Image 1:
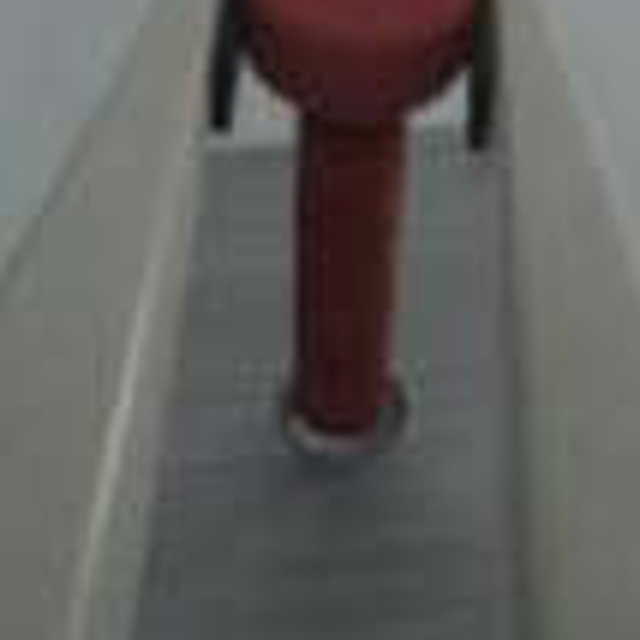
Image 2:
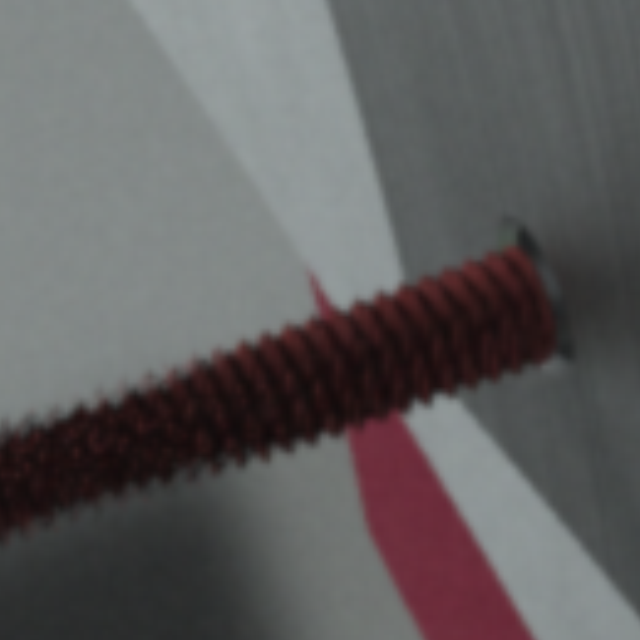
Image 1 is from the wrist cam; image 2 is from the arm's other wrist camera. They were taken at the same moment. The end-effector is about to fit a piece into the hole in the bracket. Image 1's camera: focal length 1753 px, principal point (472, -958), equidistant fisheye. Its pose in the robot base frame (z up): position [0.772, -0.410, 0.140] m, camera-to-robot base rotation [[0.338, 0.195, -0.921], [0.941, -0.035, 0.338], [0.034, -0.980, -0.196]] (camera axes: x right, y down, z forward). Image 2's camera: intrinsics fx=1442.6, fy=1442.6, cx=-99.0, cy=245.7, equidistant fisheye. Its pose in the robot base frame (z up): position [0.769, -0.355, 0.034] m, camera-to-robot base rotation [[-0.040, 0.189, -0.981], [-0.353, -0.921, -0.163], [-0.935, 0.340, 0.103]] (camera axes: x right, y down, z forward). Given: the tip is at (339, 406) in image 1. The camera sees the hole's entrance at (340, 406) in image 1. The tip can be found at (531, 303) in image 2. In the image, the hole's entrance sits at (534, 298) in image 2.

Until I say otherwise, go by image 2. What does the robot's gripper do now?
It's lined up and straight, so slide it straight in.
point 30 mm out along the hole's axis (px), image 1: (336, 189)
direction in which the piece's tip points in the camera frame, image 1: [-0.07, 0.98, 0.19]
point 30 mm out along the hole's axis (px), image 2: (86, 466)
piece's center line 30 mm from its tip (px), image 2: (79, 458)
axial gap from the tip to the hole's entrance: 0.3 mm
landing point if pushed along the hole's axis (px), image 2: (535, 301)
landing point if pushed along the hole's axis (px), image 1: (339, 407)
